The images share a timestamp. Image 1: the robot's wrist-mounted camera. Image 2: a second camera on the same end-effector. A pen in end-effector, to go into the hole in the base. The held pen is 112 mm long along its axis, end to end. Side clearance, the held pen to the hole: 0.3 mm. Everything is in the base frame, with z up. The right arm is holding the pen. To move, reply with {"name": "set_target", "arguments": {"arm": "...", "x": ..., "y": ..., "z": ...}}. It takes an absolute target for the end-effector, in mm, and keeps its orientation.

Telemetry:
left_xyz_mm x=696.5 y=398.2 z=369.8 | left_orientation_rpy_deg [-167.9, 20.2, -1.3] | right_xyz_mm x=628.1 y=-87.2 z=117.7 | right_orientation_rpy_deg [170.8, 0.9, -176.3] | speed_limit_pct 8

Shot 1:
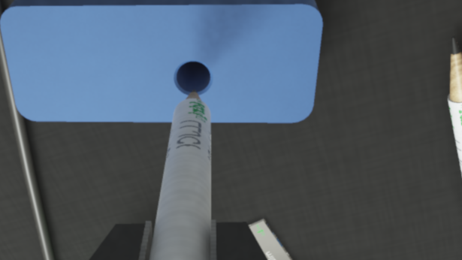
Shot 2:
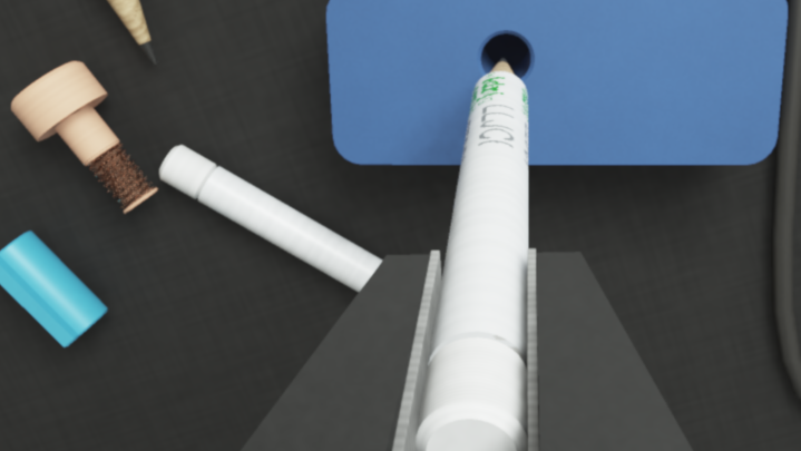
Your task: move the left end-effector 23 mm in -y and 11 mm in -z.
{"name": "set_target", "arguments": {"arm": "left", "x": 696.5, "y": 375.2, "z": 358.8}}
